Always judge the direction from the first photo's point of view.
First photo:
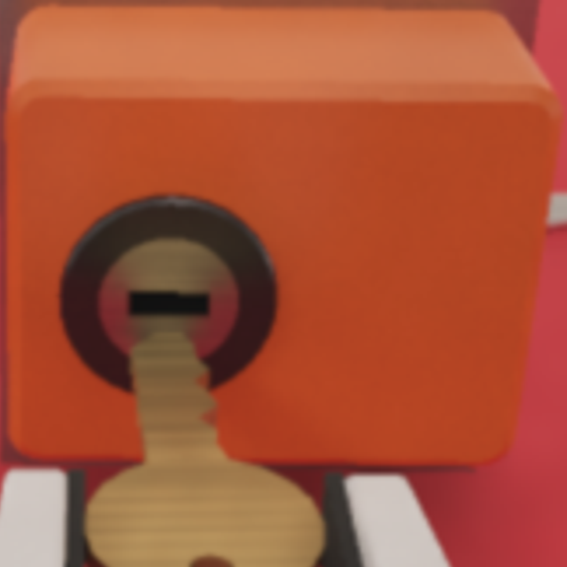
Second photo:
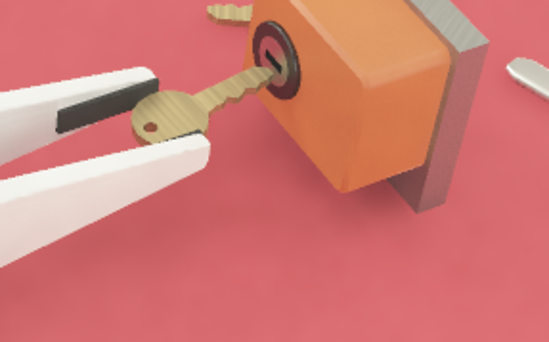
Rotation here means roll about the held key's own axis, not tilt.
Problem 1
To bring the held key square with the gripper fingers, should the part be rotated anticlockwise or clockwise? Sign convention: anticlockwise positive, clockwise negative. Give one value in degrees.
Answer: 0
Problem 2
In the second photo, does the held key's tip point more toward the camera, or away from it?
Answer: away
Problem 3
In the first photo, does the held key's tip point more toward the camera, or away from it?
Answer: away
